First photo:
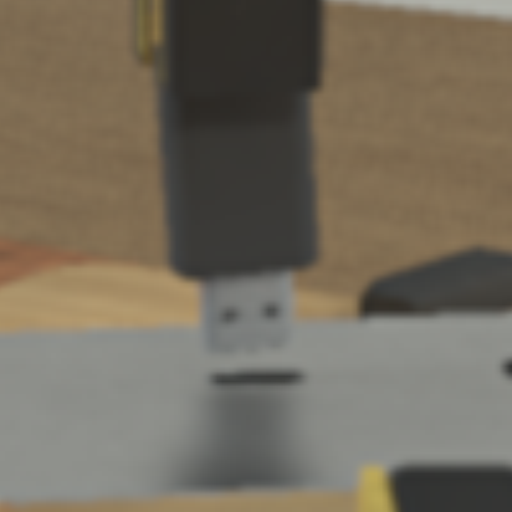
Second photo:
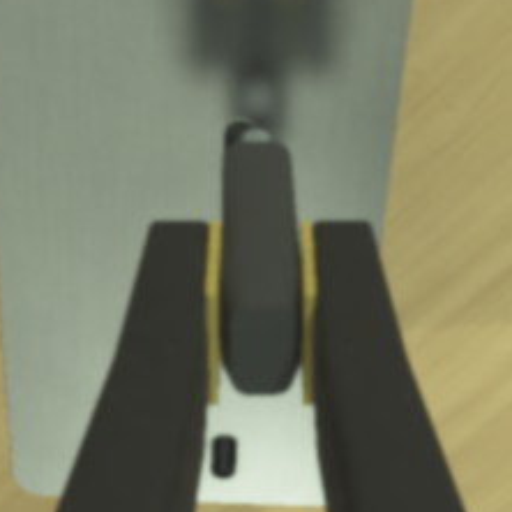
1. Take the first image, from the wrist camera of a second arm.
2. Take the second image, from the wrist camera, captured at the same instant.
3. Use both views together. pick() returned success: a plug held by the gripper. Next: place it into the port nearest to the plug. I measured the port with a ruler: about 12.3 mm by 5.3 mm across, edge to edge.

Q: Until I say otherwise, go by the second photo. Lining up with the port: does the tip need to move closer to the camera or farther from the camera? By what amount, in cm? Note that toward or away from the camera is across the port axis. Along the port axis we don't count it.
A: farther, 0.05 cm

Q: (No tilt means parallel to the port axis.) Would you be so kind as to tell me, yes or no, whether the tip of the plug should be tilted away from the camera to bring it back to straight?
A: No

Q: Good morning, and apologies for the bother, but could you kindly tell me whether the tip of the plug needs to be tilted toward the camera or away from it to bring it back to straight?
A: Toward

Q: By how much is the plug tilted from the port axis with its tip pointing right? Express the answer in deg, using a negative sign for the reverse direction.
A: -1.0

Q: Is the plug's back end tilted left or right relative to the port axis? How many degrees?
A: right, 1.0°

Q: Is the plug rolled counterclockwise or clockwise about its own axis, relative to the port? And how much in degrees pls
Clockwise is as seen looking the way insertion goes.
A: counterclockwise, 3.0°

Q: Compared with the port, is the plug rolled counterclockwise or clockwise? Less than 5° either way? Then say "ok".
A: ok
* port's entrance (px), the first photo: [257, 378]
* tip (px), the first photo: [249, 345]
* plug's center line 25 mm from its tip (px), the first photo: [236, 148]
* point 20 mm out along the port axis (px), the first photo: [257, 221]
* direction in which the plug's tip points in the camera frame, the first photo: [0.08, 0.96, 0.25]
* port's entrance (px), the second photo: [239, 152]
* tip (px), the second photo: [256, 161]
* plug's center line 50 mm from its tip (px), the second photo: [262, 349]
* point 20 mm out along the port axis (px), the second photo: [237, 221]
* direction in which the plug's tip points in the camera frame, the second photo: [-0.02, -0.47, 0.88]
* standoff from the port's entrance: 0.34 cm
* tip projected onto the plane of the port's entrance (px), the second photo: [256, 150]
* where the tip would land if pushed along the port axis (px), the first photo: [249, 372]

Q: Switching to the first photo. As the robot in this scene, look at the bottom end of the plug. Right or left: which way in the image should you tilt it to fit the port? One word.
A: left
